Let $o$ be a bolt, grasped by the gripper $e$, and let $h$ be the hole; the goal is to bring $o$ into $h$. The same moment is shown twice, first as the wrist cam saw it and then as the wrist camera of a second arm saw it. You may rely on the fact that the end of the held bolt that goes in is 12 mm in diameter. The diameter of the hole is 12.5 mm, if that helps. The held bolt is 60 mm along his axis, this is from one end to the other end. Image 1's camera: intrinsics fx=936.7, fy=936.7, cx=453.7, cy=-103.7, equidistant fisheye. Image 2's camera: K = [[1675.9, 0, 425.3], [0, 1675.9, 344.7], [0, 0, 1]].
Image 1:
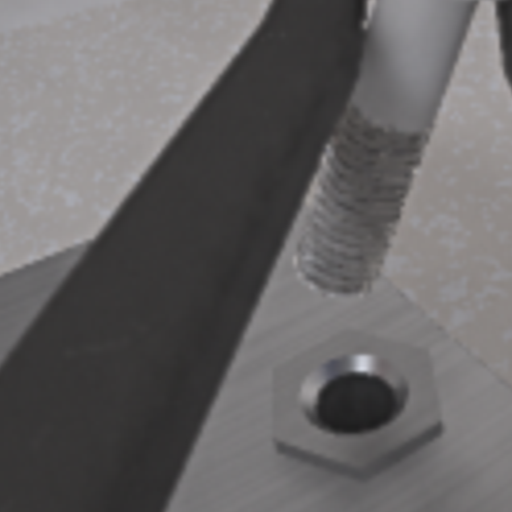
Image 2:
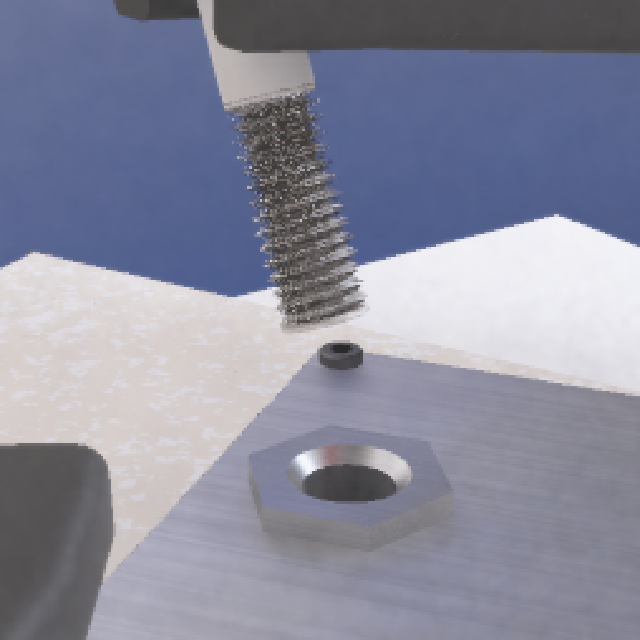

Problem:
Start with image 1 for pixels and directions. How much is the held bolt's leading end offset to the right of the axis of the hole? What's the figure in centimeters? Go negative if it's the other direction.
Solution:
0.08
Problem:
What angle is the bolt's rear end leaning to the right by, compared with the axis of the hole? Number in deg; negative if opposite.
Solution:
22
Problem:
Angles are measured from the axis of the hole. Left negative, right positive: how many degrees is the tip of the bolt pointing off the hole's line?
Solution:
-22°
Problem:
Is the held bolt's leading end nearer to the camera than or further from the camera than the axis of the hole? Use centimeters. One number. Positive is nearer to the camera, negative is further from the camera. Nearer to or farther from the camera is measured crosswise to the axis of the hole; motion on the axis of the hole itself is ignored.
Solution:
-0.40
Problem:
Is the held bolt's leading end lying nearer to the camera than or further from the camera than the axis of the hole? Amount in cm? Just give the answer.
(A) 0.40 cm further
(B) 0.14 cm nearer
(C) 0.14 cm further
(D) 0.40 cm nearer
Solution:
A
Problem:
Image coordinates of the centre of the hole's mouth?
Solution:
[353, 393]
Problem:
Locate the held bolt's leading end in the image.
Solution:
[334, 272]
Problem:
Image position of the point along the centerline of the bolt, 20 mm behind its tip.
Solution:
[372, 160]
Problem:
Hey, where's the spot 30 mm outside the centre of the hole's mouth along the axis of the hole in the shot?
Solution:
[325, 253]
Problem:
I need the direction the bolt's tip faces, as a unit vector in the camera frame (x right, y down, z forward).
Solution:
[-0.31, 0.91, 0.27]
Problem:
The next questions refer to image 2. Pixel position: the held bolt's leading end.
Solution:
[326, 321]
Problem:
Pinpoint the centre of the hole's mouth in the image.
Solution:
[349, 472]
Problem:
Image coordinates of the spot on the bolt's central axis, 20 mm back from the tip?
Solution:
[287, 166]
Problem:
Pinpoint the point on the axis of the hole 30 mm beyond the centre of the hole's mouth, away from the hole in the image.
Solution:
[354, 260]
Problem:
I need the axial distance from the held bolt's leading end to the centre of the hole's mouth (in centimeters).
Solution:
2.26
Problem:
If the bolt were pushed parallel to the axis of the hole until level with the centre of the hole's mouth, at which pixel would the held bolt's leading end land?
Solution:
[323, 480]
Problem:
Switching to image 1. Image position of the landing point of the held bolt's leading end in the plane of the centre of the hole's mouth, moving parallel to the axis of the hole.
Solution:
[354, 374]
